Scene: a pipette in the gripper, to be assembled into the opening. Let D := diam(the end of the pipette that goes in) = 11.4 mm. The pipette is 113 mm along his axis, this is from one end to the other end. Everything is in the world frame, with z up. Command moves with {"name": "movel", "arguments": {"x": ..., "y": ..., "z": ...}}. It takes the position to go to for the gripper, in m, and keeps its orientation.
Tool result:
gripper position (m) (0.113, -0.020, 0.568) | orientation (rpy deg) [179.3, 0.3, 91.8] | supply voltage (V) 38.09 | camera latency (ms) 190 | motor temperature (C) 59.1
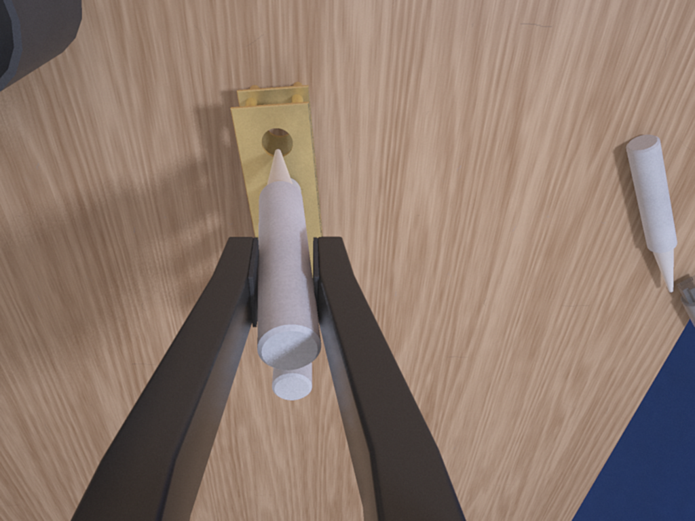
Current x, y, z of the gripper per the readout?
(0.113, -0.020, 0.568)
